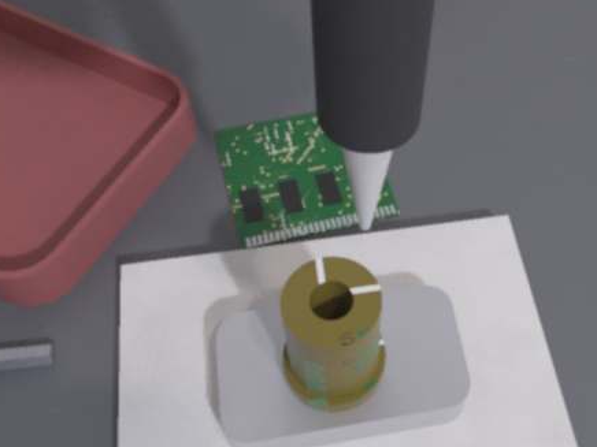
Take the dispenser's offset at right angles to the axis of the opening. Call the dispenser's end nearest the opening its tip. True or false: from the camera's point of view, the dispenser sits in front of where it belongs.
True

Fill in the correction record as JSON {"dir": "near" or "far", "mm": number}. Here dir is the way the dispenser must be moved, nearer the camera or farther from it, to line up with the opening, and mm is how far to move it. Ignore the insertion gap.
{"dir": "far", "mm": 6.0}

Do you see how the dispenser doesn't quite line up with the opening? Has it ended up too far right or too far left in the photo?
It's ended up too far right.
